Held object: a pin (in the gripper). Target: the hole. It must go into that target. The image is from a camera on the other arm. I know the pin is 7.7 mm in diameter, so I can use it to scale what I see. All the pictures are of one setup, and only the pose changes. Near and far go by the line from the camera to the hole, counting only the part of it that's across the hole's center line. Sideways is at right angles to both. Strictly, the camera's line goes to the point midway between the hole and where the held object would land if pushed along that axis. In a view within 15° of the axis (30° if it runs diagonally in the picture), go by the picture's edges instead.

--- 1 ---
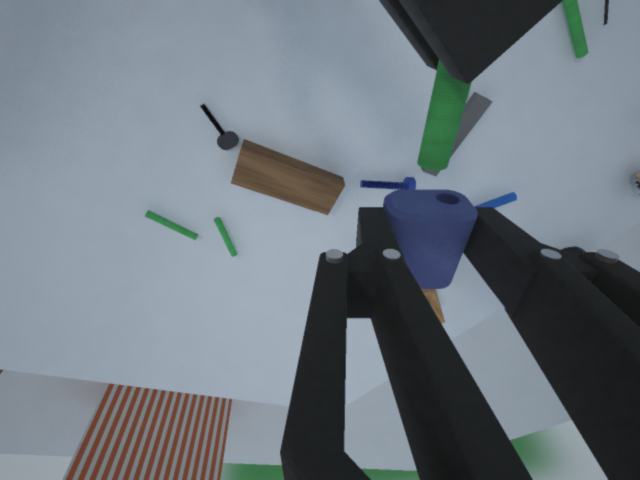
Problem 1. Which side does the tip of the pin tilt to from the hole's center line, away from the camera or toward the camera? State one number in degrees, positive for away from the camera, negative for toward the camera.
0

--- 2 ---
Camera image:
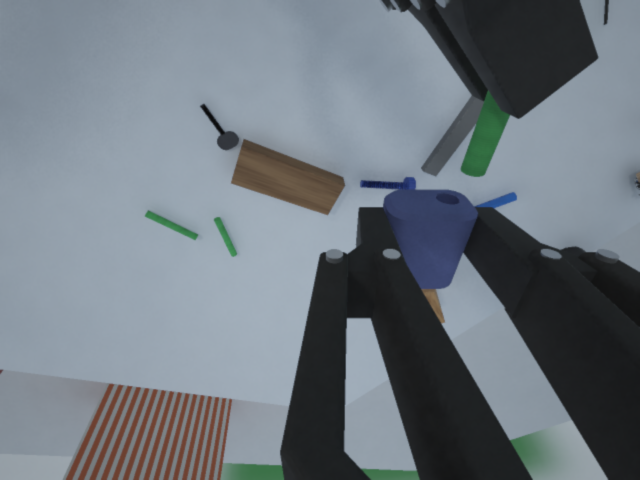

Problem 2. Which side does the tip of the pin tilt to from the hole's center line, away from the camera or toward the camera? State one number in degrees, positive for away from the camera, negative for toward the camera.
6

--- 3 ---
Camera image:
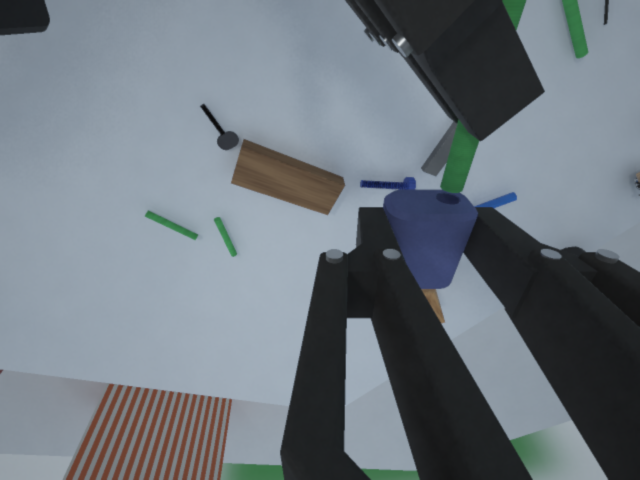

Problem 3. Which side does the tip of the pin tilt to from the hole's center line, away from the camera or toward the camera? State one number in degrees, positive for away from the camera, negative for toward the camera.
0

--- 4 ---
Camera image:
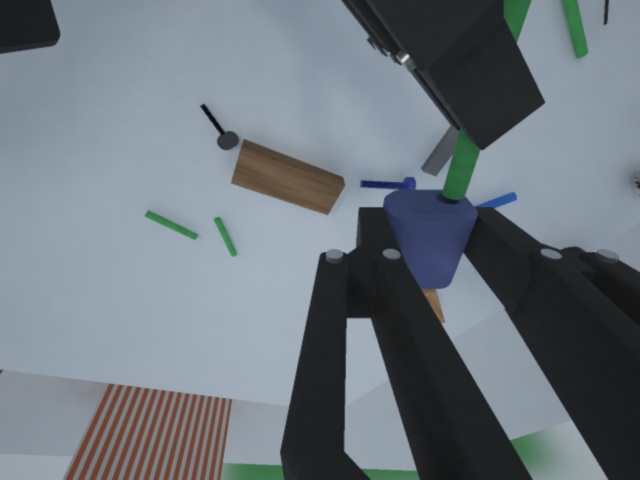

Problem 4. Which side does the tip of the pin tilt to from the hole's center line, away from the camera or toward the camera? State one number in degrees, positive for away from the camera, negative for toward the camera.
0

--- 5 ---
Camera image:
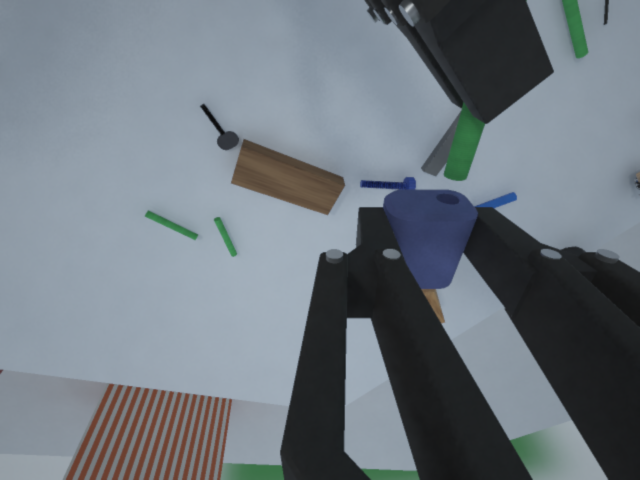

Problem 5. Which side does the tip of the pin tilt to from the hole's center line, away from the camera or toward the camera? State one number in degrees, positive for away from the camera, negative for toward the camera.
0

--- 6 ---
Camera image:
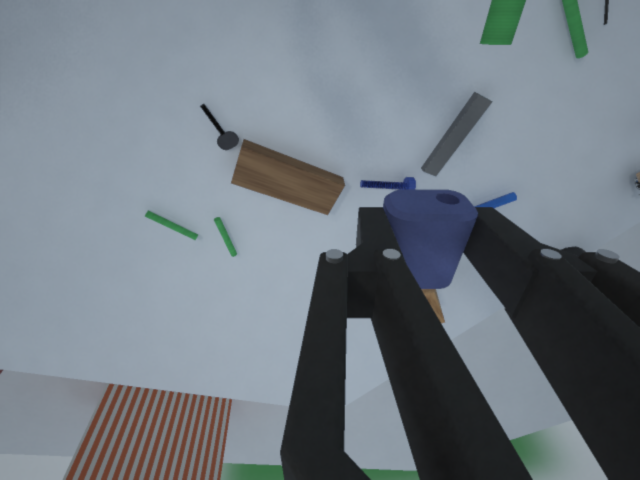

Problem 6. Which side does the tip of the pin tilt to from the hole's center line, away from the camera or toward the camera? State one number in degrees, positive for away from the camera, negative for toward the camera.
0

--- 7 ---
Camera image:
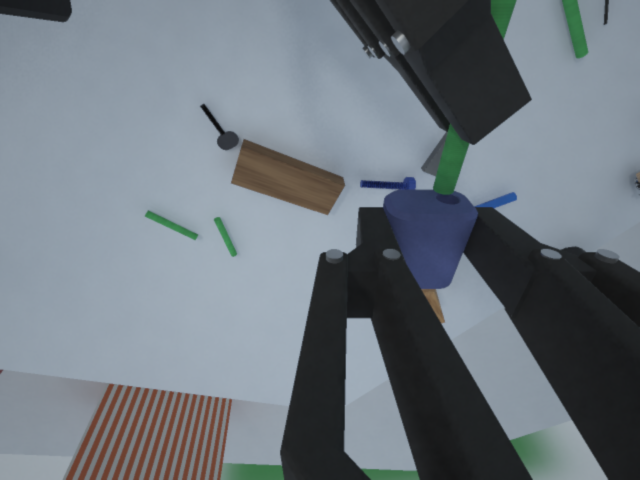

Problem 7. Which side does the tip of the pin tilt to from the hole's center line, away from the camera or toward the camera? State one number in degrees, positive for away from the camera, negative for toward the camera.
2

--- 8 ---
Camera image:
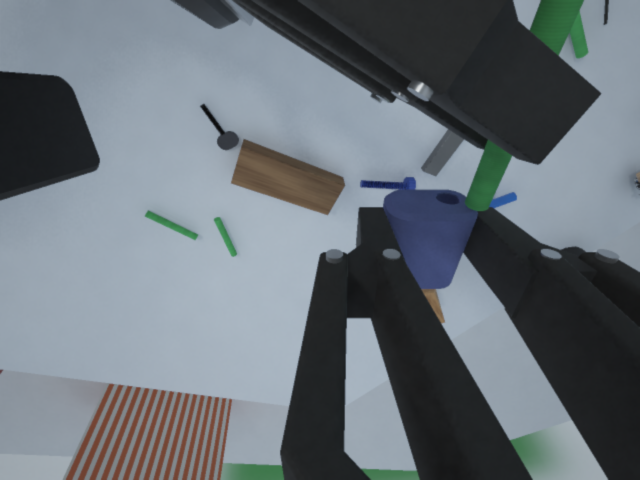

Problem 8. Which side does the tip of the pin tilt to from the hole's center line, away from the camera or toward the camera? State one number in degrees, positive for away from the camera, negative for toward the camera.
9
